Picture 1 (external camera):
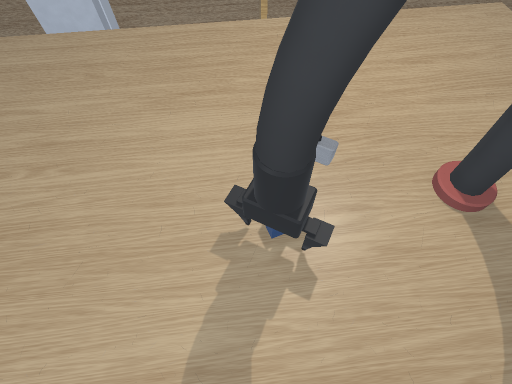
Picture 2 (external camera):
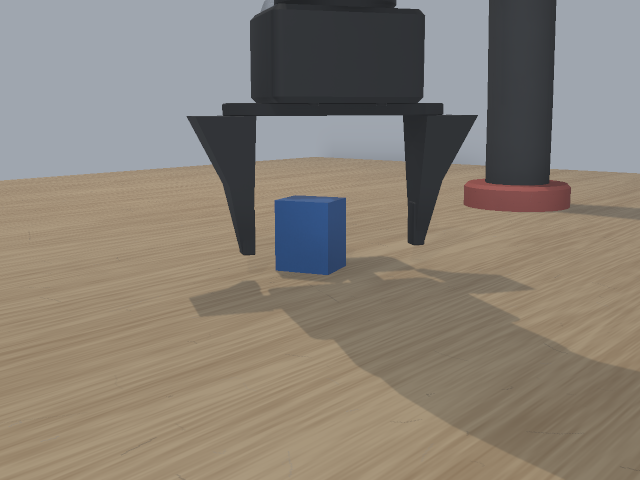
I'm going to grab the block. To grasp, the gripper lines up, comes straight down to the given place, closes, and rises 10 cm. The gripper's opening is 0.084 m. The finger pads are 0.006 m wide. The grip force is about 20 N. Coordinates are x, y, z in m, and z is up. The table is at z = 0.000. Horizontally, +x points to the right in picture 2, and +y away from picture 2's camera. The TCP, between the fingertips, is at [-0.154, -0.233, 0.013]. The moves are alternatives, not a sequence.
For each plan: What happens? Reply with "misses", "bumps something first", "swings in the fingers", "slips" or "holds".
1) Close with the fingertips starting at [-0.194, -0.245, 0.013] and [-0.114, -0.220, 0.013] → slips
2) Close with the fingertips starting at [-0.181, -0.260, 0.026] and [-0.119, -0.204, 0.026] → slips
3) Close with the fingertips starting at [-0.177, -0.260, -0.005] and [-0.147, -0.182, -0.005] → bumps something first
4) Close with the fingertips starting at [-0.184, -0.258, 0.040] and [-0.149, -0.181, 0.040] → misses
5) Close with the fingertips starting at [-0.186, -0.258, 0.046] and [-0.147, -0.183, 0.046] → misses
